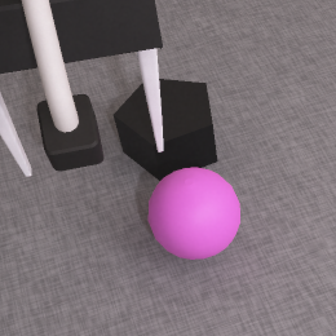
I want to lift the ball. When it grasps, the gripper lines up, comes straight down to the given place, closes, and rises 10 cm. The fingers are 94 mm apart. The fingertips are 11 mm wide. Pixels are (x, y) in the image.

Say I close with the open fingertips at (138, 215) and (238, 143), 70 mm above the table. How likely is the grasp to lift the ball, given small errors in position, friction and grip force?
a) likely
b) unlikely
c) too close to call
b
